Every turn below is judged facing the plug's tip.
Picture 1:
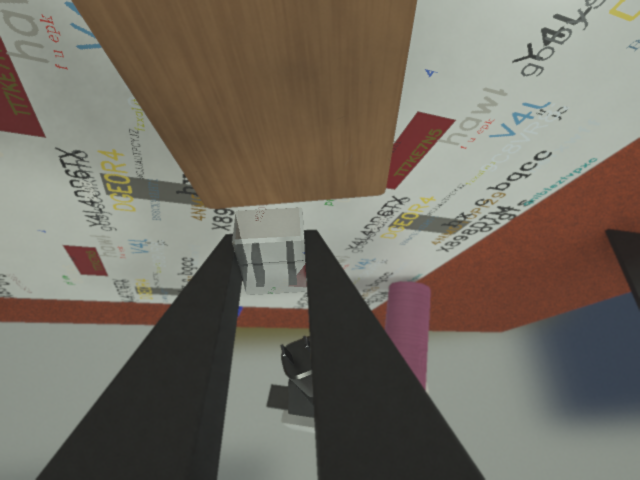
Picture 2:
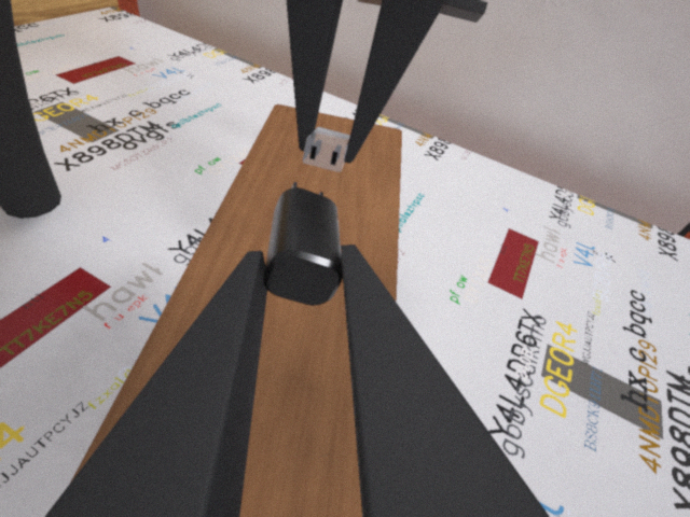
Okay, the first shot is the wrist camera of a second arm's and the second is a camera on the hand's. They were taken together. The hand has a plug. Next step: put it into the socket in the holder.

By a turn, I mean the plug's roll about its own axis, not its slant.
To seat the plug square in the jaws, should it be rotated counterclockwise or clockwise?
clockwise
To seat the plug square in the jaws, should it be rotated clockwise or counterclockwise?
clockwise
